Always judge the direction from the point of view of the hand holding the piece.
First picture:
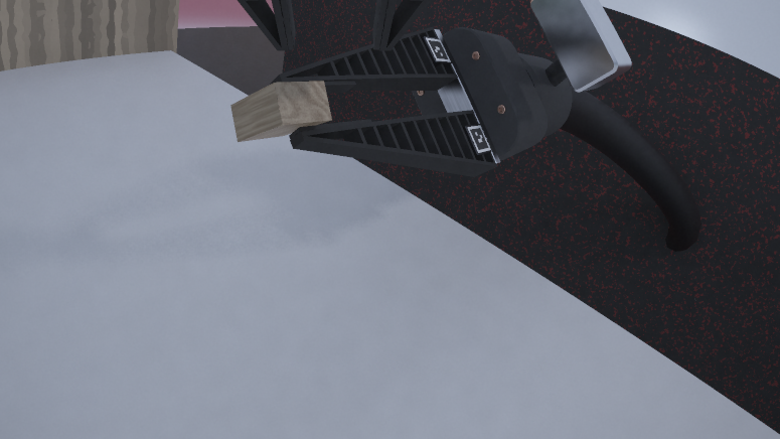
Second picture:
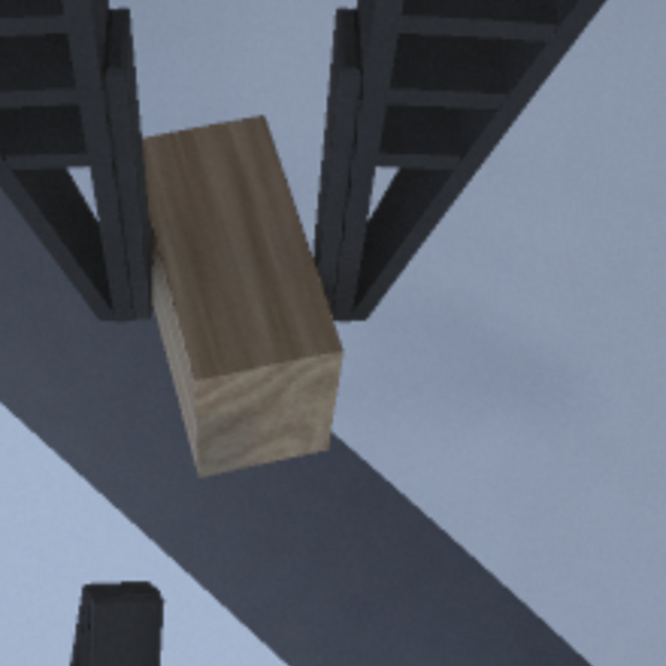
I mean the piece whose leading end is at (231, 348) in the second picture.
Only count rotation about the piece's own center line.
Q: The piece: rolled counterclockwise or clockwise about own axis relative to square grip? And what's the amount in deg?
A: counterclockwise, 14°
